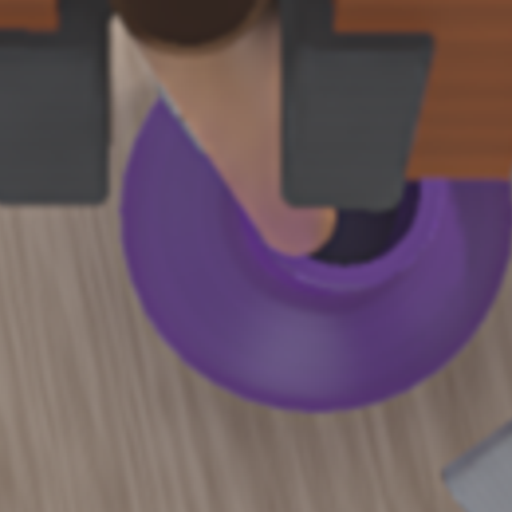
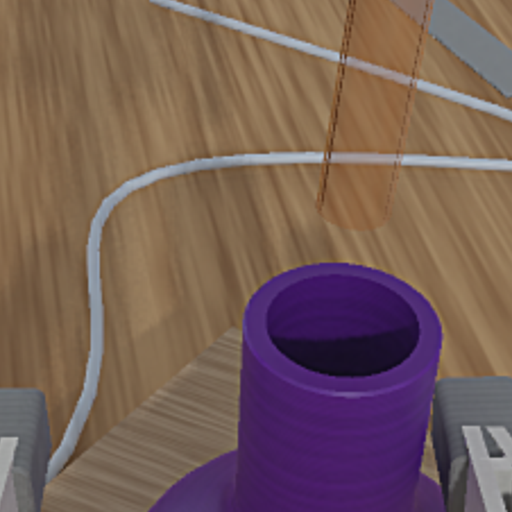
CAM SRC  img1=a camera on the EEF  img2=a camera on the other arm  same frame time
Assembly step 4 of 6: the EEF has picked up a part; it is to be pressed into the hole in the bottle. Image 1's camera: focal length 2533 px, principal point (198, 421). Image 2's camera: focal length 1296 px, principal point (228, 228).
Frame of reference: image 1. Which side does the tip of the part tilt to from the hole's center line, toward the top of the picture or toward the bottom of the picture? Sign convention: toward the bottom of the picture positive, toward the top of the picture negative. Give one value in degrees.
1
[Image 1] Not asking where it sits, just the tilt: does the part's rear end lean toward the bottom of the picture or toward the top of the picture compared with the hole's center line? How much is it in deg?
1° up
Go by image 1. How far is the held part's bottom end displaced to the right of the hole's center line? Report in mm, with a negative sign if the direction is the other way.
-6.7
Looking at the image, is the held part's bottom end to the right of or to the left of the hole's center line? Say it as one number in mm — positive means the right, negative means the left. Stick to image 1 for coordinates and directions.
-6.7
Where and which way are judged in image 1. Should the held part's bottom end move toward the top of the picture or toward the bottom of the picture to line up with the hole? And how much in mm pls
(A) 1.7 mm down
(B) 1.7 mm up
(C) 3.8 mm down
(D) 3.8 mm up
D
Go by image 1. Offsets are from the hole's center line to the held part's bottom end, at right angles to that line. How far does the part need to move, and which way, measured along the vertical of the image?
3.8 mm toward the top
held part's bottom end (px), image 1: (296, 217)
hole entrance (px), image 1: (345, 191)
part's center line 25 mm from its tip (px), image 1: (288, 198)
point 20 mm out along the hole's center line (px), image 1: (358, 179)
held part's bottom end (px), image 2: (353, 209)
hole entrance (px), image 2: (342, 323)
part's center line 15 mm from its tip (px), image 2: (373, 98)
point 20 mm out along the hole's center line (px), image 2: (356, 188)
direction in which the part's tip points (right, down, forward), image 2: [-0.10, 0.82, 0.56]
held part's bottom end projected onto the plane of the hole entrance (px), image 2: (345, 282)
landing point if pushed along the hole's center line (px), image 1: (290, 222)
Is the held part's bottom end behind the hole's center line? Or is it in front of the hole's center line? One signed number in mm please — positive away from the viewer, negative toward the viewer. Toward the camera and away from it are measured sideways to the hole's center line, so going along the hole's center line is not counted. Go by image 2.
7.7
